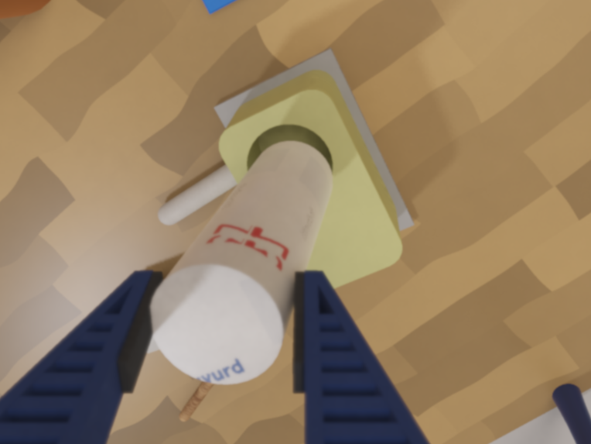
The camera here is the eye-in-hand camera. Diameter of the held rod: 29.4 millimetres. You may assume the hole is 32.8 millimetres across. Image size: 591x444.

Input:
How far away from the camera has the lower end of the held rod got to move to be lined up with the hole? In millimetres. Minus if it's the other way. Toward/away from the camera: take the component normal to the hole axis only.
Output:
-0.4
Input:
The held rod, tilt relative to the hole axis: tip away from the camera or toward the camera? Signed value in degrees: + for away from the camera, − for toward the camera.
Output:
2
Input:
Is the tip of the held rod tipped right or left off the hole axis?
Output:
Right
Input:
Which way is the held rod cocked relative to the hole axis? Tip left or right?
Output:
Right
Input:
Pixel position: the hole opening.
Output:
(289, 166)
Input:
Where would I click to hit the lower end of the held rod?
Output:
(292, 180)
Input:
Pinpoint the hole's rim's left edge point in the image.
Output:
(247, 156)
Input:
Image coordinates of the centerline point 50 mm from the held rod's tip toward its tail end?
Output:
(264, 233)
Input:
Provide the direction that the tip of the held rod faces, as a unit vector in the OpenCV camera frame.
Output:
[0.14, -0.37, 0.92]
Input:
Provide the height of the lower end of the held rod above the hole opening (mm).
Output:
13.2 mm
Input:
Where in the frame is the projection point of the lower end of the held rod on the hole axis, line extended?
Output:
(286, 178)
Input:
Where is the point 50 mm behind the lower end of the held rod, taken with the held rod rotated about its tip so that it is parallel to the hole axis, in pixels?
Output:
(278, 242)
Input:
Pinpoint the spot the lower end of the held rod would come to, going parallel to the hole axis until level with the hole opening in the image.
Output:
(295, 168)
